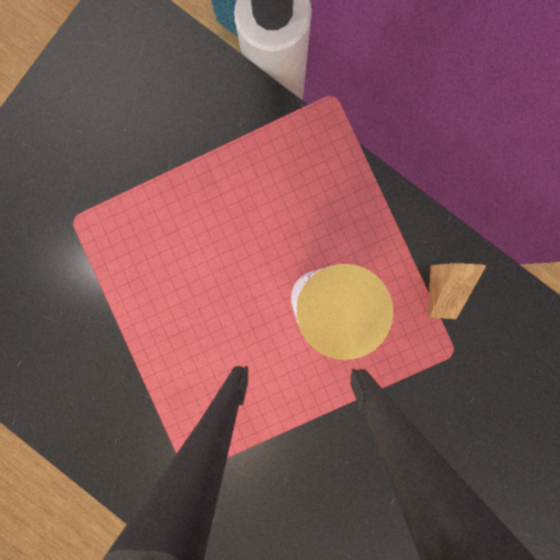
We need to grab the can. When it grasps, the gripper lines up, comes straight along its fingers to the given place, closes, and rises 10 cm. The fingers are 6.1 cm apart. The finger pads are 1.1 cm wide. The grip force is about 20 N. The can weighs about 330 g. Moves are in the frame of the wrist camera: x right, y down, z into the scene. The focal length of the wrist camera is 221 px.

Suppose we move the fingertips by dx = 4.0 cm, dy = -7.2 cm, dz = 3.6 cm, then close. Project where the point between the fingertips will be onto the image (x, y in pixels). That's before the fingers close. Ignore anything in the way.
(347, 259)

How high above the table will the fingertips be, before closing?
10.5 cm

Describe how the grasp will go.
It slips out as the fingers close.
